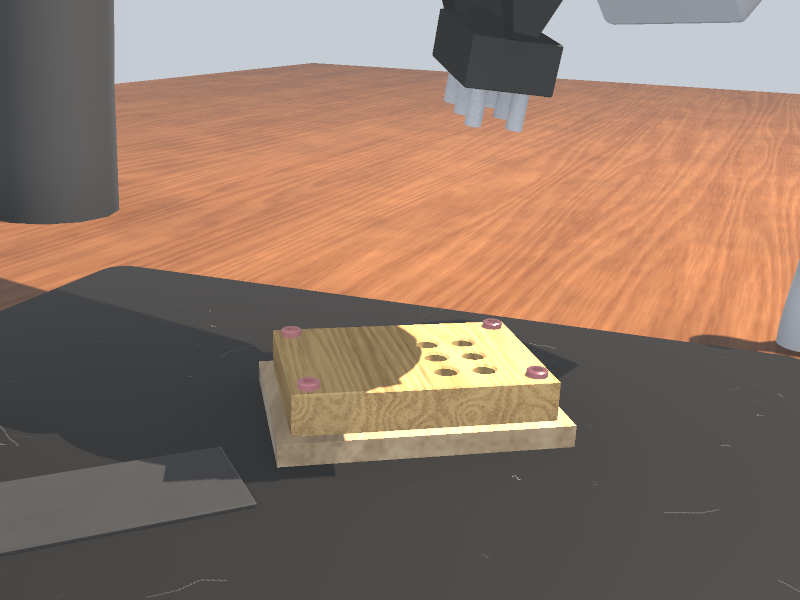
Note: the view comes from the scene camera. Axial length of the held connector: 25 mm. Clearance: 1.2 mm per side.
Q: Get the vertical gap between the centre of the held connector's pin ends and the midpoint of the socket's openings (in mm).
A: 75 mm
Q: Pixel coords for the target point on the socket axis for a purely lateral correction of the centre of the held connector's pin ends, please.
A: (467, 113)
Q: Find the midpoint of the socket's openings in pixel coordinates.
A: (454, 355)
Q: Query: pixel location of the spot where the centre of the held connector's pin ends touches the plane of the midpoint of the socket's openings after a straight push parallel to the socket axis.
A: (466, 359)
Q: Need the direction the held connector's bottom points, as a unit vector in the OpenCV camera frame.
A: [-0.16, 0.89, 0.42]
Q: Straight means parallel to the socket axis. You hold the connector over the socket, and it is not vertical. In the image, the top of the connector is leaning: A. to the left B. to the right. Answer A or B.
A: B
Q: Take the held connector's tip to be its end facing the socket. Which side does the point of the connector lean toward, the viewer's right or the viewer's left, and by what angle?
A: The viewer's left, 8°
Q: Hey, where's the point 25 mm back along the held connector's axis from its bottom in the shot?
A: (498, 27)
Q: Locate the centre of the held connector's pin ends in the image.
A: (481, 115)
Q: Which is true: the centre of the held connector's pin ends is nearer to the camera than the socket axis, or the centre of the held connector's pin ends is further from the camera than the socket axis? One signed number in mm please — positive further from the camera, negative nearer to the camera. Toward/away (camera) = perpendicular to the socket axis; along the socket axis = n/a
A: -3
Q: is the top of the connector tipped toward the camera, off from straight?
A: yes
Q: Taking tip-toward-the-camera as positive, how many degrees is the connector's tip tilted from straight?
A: -7 degrees
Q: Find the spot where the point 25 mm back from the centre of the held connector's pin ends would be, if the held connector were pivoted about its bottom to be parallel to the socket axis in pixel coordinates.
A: (486, 25)
